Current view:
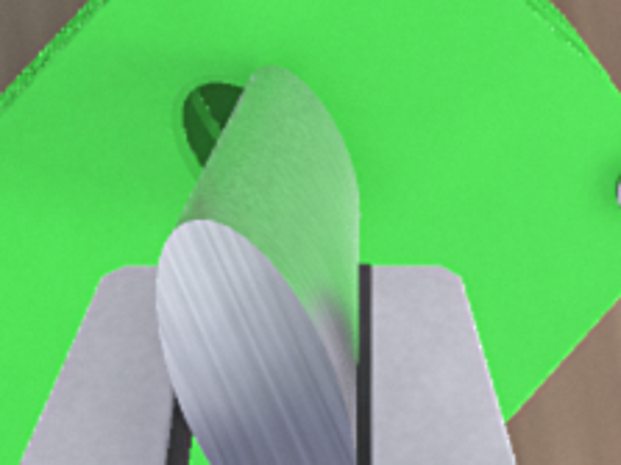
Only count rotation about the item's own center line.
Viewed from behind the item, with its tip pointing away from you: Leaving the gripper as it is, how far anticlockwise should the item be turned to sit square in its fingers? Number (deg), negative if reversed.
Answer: -25.8

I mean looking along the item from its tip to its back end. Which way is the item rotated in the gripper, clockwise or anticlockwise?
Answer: Clockwise
